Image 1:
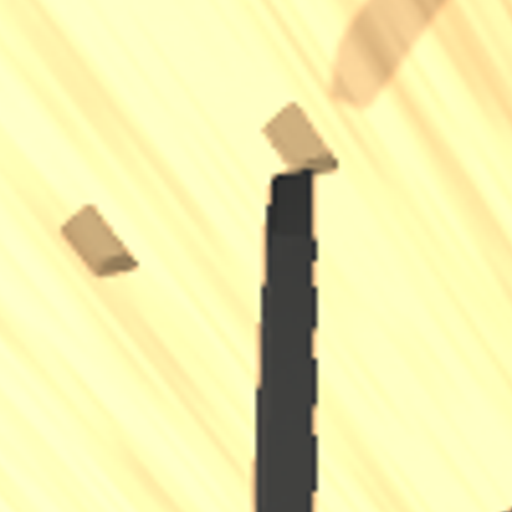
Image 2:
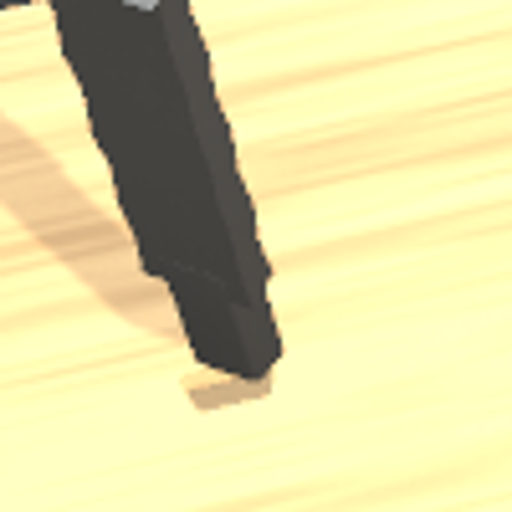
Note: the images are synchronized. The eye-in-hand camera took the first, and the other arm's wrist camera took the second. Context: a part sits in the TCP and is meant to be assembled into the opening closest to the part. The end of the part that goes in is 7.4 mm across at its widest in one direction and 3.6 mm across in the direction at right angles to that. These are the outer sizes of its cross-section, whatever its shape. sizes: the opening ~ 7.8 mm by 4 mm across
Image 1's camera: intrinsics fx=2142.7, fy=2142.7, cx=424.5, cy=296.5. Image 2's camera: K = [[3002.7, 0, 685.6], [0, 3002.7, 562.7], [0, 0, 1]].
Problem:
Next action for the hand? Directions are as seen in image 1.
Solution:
Turn the part 37° counterclockwise, as seen from its tail end. Move the part 0.8 mm right and 1.8 mm toward the camera. Then slide it straight in.
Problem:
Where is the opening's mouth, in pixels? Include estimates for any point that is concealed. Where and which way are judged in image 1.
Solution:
[298, 144]
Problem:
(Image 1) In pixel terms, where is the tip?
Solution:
[289, 203]
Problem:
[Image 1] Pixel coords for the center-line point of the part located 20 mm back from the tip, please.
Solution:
[286, 341]
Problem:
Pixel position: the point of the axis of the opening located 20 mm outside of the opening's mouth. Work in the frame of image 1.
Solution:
[299, 279]
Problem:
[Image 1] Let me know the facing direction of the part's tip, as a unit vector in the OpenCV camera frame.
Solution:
[-0.04, -0.56, 0.83]
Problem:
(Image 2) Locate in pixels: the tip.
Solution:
[235, 355]
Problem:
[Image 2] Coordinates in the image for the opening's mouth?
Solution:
[229, 382]
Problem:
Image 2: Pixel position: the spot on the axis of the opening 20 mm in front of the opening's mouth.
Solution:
[191, 249]
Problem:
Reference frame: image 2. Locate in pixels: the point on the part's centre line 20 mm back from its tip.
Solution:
[189, 216]
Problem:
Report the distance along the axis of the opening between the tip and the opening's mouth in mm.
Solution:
6.4 mm
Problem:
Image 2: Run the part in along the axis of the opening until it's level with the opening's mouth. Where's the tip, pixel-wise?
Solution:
[246, 396]
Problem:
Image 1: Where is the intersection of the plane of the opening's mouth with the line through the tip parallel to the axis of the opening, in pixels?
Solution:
[289, 162]
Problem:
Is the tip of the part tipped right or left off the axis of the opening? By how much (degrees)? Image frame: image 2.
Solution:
1° right
